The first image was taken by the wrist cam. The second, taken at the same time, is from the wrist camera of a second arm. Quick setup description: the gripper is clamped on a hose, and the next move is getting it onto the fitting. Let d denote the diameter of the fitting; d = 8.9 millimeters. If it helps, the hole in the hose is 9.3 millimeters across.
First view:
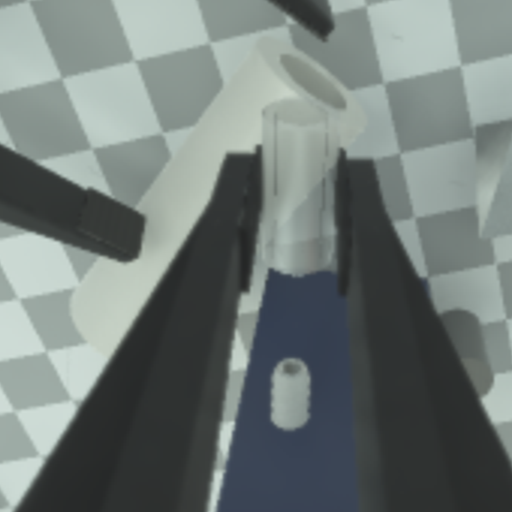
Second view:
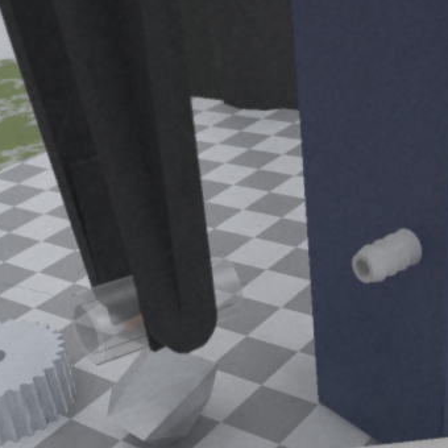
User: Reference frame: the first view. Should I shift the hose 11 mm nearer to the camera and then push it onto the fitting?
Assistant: No. That move goes the wrong way. Tilt the hose's rear end 5° further from the camera, pivoting on its leading end. Move the hose 11 mm further from the camera. Then push it straight on.
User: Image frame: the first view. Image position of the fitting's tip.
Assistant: (291, 368)
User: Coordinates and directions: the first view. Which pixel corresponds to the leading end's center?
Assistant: (296, 254)
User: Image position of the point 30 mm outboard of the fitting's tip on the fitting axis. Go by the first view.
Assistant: (296, 255)
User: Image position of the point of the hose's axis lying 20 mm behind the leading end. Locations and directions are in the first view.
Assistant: (299, 165)
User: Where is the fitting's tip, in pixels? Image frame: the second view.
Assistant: (362, 268)
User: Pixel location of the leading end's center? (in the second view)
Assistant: (223, 283)
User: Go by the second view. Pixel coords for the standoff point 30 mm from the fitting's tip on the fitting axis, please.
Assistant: (257, 318)
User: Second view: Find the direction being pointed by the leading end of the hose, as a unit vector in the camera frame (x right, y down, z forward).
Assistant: [0.79, -0.34, 0.51]
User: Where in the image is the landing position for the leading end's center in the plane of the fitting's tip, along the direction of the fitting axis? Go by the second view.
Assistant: (359, 223)
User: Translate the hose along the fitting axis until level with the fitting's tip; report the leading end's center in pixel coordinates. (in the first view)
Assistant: (290, 400)
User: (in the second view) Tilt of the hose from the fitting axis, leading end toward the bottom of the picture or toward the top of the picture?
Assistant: Down
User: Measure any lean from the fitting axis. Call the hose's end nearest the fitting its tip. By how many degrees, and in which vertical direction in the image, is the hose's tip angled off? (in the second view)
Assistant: 4° down
